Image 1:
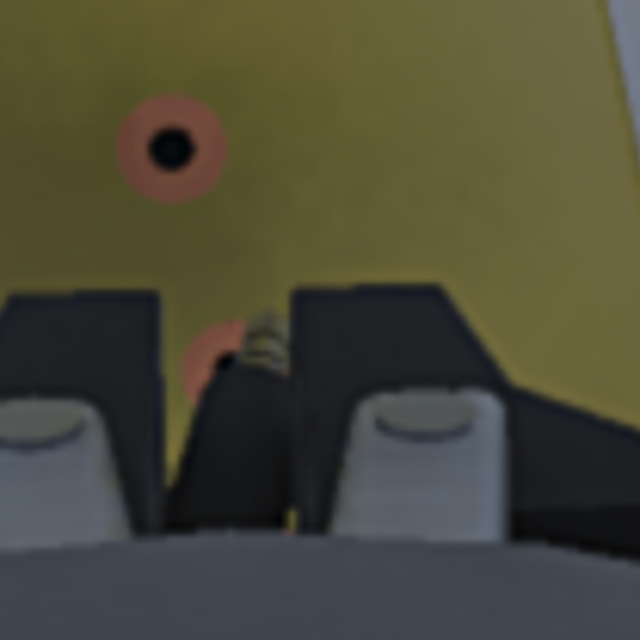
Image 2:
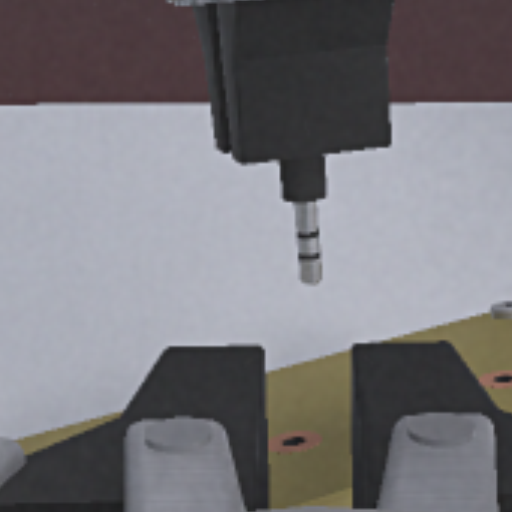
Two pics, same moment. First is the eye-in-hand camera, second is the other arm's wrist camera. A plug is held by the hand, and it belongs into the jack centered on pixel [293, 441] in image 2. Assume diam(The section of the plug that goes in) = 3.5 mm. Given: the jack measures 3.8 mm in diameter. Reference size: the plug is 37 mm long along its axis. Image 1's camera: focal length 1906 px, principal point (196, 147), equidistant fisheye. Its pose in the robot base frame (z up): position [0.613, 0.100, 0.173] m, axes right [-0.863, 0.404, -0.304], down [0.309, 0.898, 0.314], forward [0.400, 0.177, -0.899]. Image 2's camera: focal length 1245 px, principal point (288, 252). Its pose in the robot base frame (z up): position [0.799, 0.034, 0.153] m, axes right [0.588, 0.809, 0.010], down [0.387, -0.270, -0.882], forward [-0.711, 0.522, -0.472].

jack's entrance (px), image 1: (171, 149)
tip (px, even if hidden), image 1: (270, 331)
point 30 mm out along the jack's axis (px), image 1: (162, 265)
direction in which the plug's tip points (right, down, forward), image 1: [0.12, -0.27, 0.95]
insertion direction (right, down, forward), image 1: [0.01, -0.25, 0.97]
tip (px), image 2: (311, 282)
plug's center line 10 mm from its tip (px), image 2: (306, 221)
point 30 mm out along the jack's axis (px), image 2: (267, 252)
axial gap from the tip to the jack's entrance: 23 mm
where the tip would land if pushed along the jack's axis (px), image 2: (329, 418)
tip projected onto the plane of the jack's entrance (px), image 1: (262, 236)

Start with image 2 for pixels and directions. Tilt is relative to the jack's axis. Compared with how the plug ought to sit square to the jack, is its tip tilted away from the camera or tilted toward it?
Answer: Away from the camera

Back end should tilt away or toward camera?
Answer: away

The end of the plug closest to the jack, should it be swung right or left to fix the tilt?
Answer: It should be swung right.

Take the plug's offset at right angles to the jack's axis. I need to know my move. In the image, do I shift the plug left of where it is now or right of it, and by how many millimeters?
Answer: Left of it, 6 mm

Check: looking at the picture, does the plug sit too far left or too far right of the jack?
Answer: Too far right

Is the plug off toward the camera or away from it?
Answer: away

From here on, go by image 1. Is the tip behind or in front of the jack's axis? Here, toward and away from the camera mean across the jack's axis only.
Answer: behind

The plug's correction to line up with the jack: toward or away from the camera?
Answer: Toward
